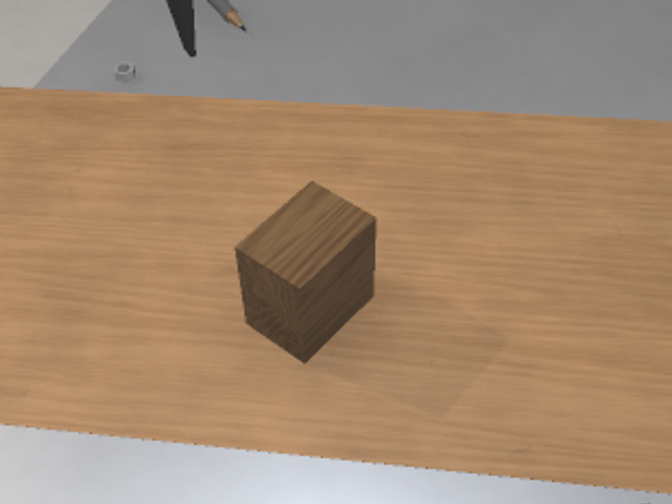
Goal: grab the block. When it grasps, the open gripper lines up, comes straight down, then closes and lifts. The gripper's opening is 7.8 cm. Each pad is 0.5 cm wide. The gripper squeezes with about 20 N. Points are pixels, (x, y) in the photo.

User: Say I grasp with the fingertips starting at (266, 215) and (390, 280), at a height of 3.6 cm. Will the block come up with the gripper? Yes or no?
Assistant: Yes
